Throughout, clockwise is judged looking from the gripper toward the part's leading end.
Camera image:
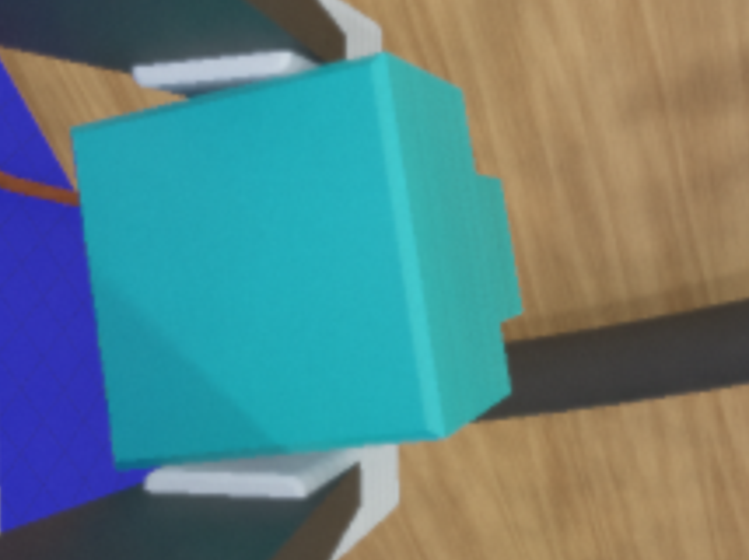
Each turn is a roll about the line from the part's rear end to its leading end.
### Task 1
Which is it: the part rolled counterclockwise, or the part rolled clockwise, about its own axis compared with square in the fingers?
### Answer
counterclockwise
